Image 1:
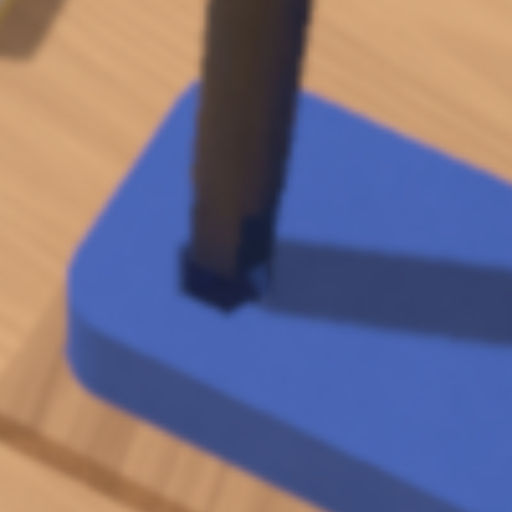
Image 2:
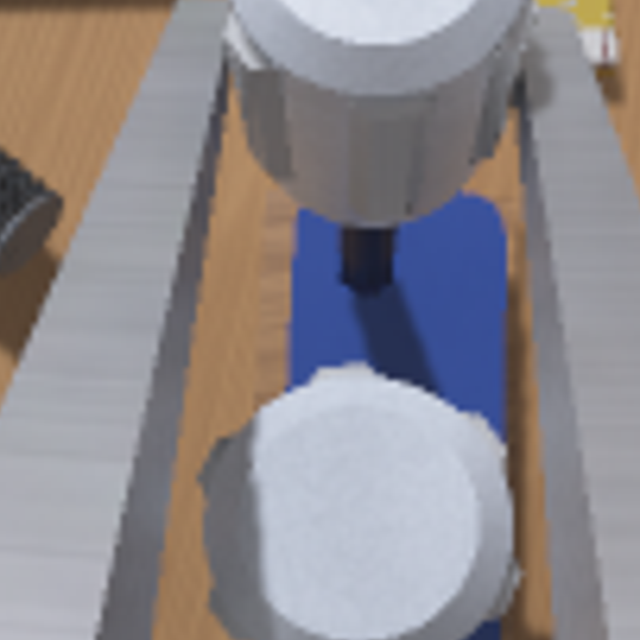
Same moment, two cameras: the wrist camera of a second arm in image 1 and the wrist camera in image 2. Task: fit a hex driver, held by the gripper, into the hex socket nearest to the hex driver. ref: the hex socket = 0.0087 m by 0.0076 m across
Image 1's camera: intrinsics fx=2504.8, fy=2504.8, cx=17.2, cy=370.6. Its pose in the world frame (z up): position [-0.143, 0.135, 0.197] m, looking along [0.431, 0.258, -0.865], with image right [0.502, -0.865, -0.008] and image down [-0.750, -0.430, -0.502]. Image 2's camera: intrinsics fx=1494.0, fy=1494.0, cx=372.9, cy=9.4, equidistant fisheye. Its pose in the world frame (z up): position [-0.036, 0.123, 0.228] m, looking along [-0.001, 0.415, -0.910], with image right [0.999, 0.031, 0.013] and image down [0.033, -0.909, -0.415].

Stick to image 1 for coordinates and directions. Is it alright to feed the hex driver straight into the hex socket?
Yes. It's lined up and straight, so push it straight in.
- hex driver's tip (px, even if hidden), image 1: (230, 243)
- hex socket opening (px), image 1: (226, 268)
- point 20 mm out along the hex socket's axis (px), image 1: (242, 130)
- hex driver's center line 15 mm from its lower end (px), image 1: (243, 139)
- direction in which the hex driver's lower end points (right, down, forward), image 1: [0.01, 0.50, 0.87]
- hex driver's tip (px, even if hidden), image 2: (367, 261)
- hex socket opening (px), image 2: (366, 267)
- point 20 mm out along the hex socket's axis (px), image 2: (368, 229)
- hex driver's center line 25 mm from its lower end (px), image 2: (368, 211)
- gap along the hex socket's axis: 0.004 m
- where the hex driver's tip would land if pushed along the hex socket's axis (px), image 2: (366, 268)
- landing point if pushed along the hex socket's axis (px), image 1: (227, 268)
